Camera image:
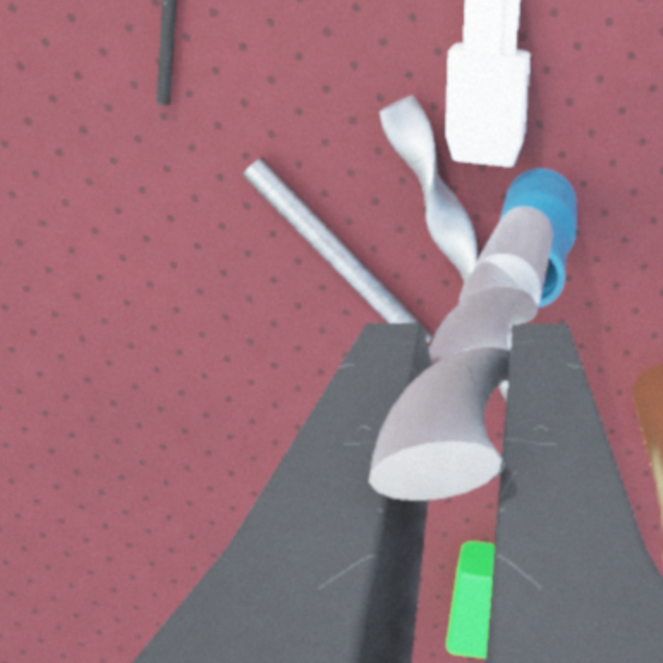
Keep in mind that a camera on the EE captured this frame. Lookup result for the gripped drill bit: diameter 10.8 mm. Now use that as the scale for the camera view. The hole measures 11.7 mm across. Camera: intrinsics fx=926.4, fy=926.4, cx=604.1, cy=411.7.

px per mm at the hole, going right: 4.7
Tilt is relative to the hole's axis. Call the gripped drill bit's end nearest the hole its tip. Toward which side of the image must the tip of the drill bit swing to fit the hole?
Left
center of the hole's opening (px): (530, 276)
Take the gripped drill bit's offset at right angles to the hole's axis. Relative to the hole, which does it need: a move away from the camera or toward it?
away
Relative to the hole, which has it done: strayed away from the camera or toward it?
toward
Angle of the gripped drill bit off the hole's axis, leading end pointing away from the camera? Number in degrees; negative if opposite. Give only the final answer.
10
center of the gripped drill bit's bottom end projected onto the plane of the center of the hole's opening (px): (528, 217)
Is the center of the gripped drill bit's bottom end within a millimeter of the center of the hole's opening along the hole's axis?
no
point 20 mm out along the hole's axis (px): (525, 314)
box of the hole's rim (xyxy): [503, 250, 558, 301]
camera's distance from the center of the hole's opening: 20.1 cm
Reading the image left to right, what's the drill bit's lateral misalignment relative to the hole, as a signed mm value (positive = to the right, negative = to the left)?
-2.5 mm
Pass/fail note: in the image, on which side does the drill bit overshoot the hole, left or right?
Left
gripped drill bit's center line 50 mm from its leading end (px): (504, 289)
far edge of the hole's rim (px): (526, 301)
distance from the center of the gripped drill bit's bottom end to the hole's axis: 13.1 mm
